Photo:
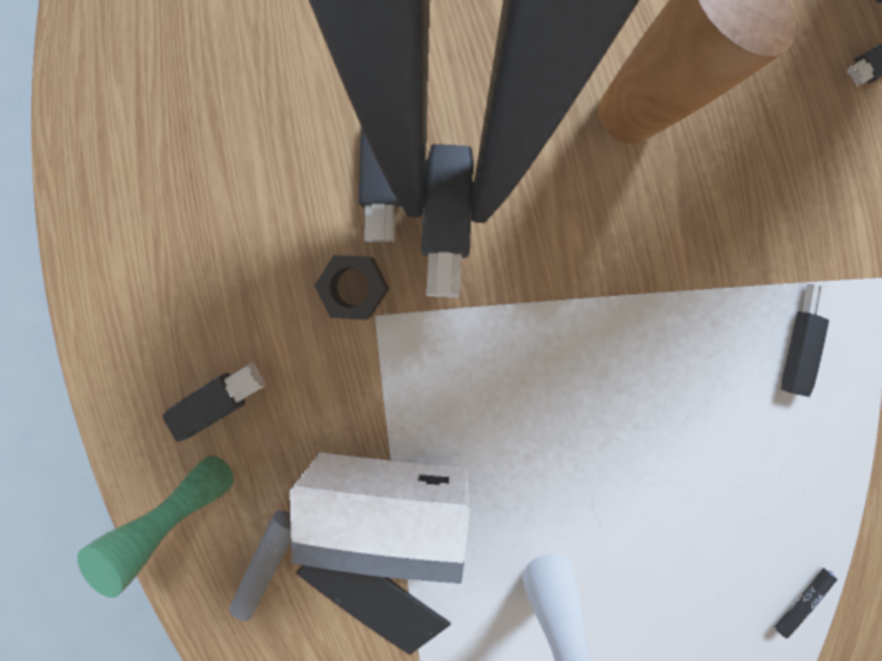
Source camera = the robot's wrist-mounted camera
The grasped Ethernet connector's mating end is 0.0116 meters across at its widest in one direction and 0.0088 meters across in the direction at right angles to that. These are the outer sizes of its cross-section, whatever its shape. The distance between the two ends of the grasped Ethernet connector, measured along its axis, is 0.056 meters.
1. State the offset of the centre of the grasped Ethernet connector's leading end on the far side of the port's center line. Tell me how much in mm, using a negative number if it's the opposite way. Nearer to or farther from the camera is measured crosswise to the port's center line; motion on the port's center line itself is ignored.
-6
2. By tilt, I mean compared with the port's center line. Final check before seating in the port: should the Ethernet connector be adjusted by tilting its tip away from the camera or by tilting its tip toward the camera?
It should be adjusted by tilting its tip 7° away from the camera.
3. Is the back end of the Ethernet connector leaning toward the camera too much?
No
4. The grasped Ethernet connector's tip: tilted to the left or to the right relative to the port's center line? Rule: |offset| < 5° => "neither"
neither
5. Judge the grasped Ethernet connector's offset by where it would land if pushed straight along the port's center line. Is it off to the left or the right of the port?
left
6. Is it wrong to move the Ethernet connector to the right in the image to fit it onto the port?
No
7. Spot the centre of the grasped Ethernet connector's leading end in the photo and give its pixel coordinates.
(442, 296)
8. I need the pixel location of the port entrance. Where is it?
(433, 479)
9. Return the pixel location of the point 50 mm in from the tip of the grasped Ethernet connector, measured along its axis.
(450, 164)
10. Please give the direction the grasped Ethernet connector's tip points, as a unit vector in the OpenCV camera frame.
[-0.06, 1.00, -0.02]
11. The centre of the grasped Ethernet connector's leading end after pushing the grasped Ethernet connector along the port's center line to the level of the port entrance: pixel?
(427, 484)
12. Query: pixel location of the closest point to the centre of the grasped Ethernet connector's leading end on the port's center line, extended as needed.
(448, 296)
